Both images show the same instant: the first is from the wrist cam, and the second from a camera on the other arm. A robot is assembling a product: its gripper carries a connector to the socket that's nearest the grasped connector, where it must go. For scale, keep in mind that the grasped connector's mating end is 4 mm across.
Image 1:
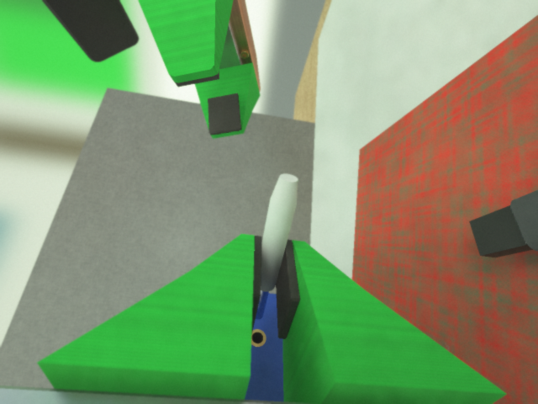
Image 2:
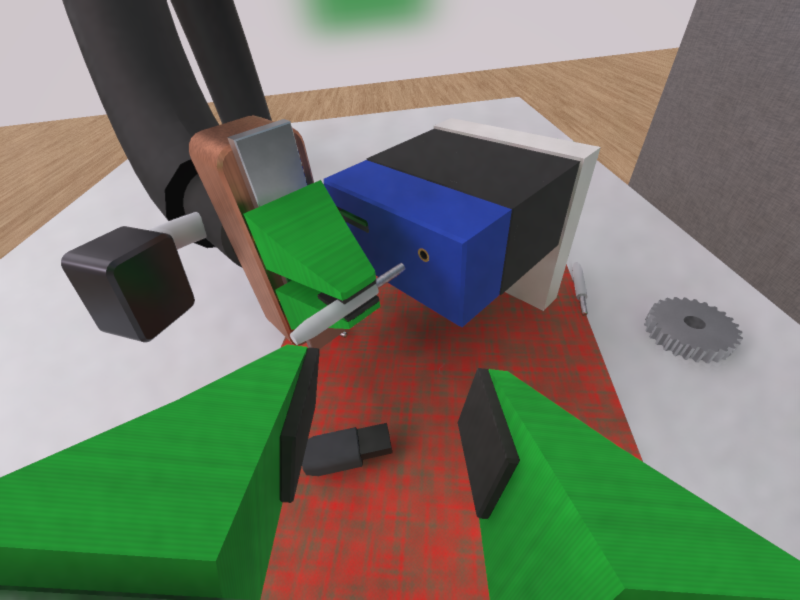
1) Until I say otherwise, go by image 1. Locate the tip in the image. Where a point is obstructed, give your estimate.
[257, 315]
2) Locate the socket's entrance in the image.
[257, 337]
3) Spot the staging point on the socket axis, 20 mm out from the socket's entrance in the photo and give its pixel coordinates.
[265, 306]
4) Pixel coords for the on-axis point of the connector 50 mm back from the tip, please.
[283, 201]
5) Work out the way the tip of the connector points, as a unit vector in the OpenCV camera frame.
[-0.16, 0.85, 0.50]
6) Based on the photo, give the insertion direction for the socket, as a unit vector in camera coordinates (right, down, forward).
[-0.16, 0.85, 0.50]
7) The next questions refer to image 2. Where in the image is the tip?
[403, 266]
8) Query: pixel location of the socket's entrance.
[423, 255]
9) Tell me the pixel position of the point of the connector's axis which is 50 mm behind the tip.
[309, 329]
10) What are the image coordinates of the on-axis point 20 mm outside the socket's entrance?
[392, 276]
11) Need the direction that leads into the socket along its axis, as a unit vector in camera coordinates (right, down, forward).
[0.72, -0.52, 0.46]
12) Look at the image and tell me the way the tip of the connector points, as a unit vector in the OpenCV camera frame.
[0.72, -0.52, 0.46]
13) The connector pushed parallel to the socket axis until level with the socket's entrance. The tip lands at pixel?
[424, 252]
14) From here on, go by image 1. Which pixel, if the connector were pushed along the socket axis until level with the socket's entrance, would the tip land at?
[253, 336]
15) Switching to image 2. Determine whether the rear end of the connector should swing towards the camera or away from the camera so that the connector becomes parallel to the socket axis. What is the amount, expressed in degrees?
0.0°
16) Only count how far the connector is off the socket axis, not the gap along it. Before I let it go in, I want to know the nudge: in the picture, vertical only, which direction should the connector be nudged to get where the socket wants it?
Down
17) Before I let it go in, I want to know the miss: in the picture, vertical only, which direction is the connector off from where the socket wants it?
Up
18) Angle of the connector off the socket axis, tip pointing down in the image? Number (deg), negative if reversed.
0.0
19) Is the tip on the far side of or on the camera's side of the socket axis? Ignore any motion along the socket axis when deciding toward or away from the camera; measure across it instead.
Camera's side
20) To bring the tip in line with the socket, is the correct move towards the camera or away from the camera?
Away
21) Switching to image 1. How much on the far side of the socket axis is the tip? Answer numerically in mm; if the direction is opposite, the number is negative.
0.2
